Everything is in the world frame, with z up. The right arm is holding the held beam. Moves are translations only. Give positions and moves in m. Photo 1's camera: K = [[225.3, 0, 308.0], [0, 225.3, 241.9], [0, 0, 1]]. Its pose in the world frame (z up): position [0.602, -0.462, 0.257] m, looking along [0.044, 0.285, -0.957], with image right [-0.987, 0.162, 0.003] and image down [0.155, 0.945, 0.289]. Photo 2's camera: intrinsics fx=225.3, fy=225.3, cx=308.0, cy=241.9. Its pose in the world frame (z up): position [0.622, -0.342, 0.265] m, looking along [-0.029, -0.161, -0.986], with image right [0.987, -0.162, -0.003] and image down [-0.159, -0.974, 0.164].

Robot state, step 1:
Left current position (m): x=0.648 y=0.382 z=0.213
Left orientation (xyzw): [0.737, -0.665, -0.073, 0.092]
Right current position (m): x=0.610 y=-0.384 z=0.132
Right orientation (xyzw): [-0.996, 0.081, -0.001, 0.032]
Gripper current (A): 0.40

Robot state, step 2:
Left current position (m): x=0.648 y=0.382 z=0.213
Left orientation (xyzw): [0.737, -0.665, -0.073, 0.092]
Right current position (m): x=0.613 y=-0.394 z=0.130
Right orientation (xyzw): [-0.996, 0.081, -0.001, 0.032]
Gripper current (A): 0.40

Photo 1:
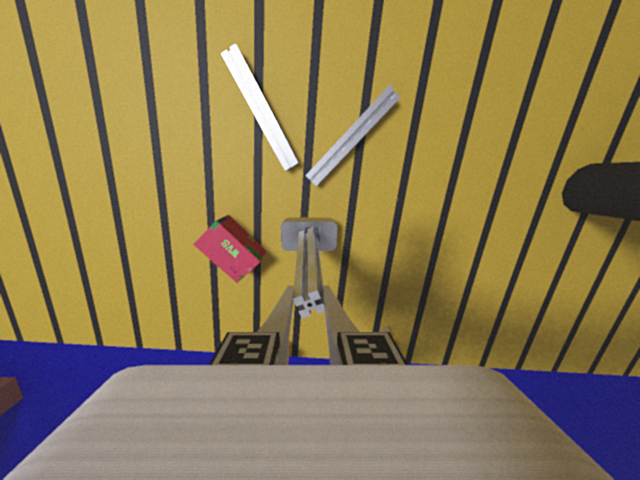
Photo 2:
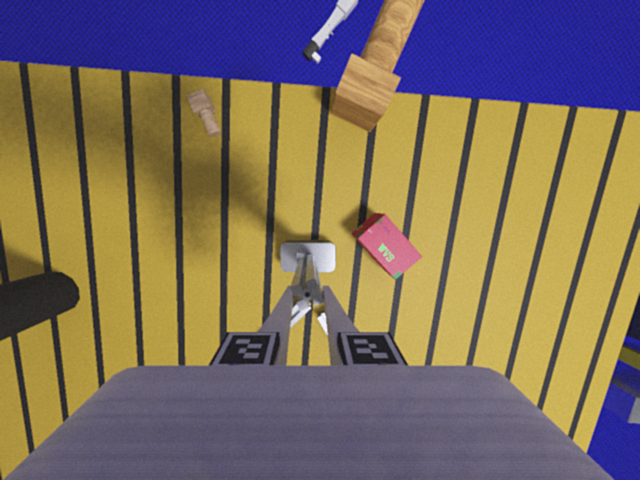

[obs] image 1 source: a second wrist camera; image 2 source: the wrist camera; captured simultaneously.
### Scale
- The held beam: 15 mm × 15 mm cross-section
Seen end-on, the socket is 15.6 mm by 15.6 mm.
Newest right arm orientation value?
[-0.996, 0.081, -0.001, 0.032]
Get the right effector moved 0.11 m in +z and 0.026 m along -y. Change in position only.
x=0.000 y=-0.026 z=0.110
